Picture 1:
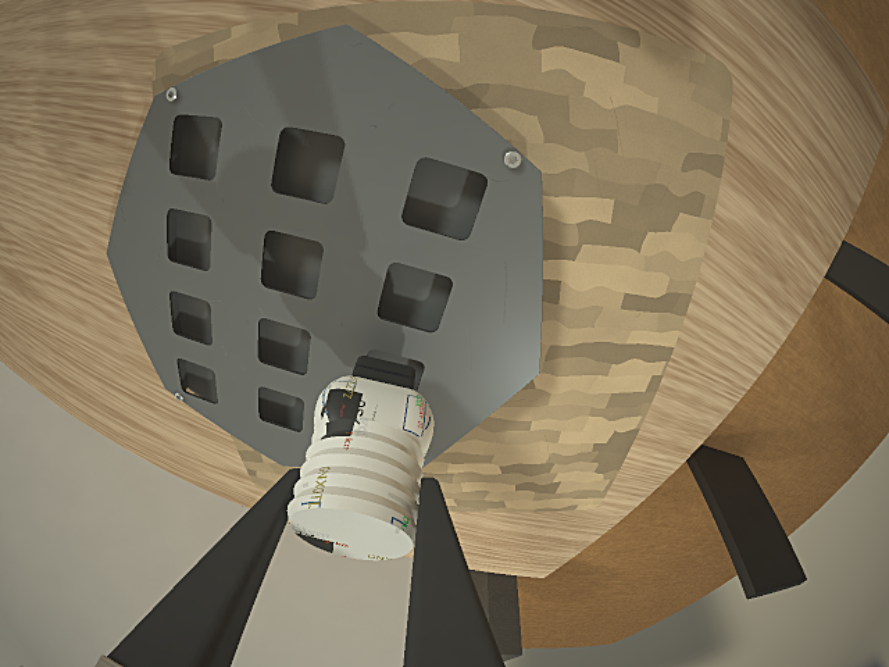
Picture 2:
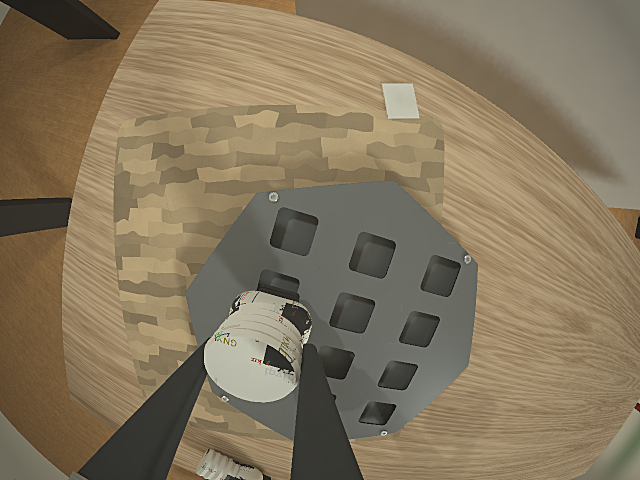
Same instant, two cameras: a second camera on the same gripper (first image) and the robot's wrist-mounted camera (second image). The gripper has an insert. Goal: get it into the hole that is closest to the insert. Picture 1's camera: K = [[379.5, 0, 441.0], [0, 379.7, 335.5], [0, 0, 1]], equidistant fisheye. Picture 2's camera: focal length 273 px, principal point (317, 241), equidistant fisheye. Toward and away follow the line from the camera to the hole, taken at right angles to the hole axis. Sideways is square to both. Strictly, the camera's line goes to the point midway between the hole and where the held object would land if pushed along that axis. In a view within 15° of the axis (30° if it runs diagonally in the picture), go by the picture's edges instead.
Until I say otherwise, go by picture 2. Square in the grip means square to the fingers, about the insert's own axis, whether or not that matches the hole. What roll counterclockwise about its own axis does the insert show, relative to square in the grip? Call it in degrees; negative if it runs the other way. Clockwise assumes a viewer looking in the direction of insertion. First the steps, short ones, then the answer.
Across its tip, its midline runs from (259, 300) to (295, 310)
Square in the fingers, that would run from (258, 305) to (295, 306)
So it's rolled about 14° clockwise
So: -14

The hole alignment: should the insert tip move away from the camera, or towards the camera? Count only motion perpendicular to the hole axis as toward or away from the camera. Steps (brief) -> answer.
Picture 2: tip at (277, 305), hole at (276, 292)
Picture 1: tip at (382, 382), hole at (391, 378)
Let g be the gap along the axis, d the offset away from picture 2's camera, and s the offset to the right in picture 2
s ≈ 3.9 mm
In picture 2 it looks 8.1 mm out along the axis: 0.34 g + 0.94 d - 0.03 s = 8.1
In picture 1 it looks 2.8 mm out along the axis: 0.62 g - 0.77 d - 0.11 s = 2.8
Solving: g = 11.1 mm, d = 4.7 mm
So: Towards
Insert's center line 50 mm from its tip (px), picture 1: (363, 471)
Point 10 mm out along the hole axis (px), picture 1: (388, 391)
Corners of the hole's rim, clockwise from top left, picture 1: (368, 347), (426, 363), (412, 405), (359, 391)
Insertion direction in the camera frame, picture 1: [0.04, -0.51, 0.86]
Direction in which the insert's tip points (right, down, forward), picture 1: [0.02, -0.52, 0.85]
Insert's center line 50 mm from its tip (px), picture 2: (261, 341)
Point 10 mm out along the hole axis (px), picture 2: (274, 296)
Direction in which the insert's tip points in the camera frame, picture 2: [0.01, -0.13, 0.99]
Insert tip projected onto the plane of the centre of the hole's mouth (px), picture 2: (279, 300)
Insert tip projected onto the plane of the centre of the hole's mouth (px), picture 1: (386, 368)
